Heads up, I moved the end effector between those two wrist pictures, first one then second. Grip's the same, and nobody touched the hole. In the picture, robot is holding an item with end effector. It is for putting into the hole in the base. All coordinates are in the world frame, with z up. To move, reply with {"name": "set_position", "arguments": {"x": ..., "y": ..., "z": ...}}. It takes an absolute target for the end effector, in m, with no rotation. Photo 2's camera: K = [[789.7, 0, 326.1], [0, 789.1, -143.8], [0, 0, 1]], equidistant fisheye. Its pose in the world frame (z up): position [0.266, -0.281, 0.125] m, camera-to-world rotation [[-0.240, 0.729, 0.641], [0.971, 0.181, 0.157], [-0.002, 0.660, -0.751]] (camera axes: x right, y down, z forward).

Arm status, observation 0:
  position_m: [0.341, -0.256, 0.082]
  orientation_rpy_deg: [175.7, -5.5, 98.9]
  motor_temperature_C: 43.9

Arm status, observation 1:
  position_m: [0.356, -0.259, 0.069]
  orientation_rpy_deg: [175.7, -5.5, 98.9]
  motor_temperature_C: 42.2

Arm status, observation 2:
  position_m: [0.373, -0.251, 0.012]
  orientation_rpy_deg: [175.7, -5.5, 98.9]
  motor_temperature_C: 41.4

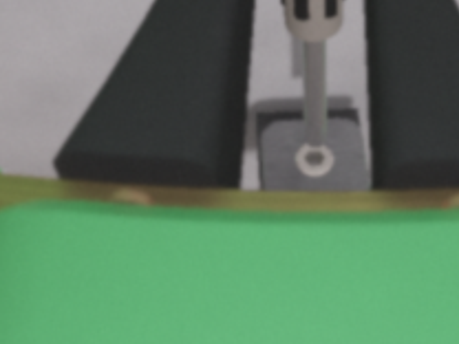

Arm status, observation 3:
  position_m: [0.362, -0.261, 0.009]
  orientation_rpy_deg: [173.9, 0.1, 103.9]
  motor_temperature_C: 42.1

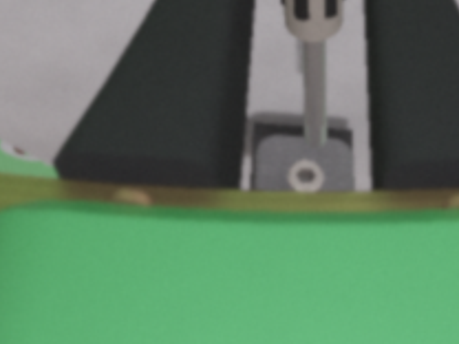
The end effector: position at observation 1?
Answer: [0.356, -0.259, 0.069]

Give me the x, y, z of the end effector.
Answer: [0.362, -0.261, 0.009]

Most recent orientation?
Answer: [173.9, 0.1, 103.9]

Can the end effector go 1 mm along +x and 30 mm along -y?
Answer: {"name": "set_position", "arguments": {"x": 0.363, "y": -0.291, "z": 0.009}}
